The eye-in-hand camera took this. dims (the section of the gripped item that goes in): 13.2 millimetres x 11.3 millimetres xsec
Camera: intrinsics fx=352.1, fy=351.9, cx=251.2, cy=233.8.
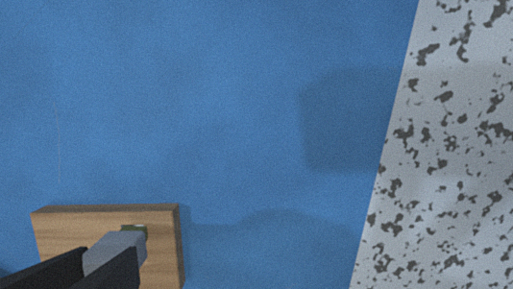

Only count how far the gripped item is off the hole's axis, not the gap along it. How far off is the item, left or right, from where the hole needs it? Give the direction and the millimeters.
4 mm right
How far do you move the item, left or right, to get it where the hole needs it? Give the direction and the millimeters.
4 mm left
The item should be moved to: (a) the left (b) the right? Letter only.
a
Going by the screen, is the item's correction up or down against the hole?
The correction is down on the screen.
